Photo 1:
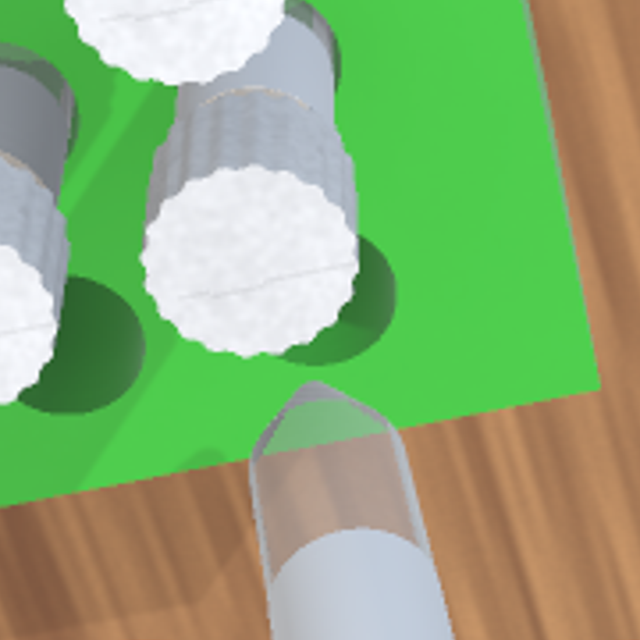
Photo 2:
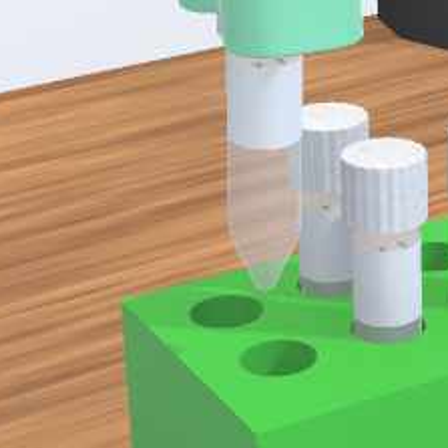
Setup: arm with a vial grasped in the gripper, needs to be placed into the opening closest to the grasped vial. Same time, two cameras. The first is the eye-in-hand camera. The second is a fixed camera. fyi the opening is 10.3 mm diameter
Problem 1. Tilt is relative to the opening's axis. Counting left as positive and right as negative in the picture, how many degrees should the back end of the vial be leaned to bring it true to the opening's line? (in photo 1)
6°

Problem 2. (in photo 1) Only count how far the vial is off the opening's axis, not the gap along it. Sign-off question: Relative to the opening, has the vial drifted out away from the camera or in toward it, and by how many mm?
Out away from the camera, 1.2 mm

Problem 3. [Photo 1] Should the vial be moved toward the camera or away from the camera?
toward the camera
